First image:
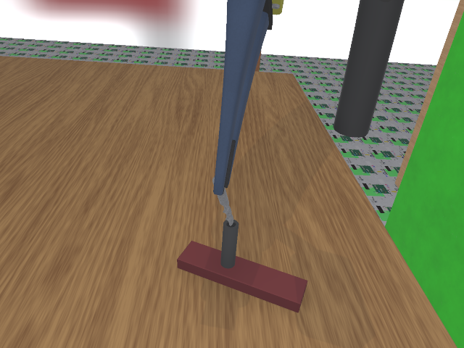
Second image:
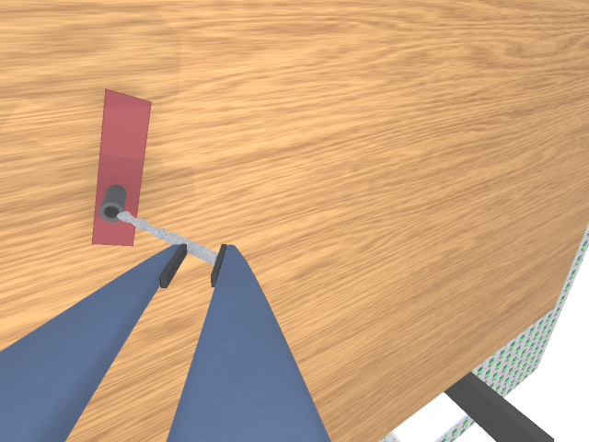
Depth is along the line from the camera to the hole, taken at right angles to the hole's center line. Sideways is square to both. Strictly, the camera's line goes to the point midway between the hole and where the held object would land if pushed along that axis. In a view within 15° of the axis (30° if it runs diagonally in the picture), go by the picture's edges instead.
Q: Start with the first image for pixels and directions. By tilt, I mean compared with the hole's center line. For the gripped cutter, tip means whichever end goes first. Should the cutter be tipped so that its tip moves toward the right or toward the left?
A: Its tip should move toward the left.

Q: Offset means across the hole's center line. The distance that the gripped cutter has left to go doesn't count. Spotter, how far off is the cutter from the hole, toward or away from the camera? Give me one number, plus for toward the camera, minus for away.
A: +5.1 mm

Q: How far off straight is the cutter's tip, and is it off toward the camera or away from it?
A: 32°, away from the camera

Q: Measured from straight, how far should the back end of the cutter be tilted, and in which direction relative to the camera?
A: 32°, away from the camera
